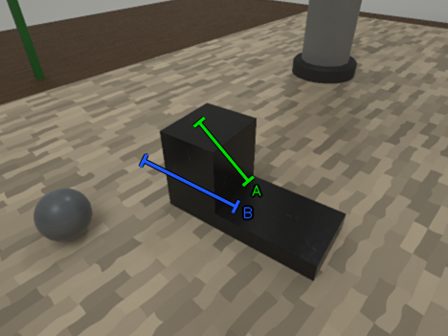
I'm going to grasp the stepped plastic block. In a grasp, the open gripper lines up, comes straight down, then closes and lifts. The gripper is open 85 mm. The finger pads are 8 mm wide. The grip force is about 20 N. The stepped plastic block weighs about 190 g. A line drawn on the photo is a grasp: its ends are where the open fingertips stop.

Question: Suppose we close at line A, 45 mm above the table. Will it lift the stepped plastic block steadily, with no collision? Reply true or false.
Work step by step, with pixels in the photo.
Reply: Open fingertips: [199, 122] and [248, 181]
Way in: clear.
The fingers overlap it by 21 mm from their tips.
Width at the pads: 56 mm
Once gripped, the pads press on it about 10° from head-on.
Weight: about 190 g
Center of mass: [228, 178], 19 mm horizontally from the middle of where it's gripped
The pads can hold that.
Answer: true
